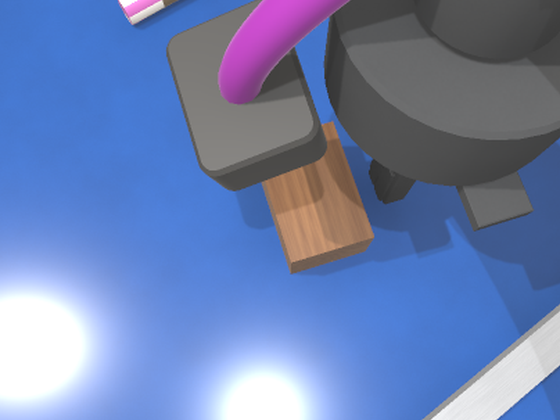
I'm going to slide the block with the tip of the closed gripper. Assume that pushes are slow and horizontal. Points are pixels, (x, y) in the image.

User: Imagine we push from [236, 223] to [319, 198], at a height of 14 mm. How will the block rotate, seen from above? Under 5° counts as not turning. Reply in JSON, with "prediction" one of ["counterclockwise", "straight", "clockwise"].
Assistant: {"prediction": "straight"}
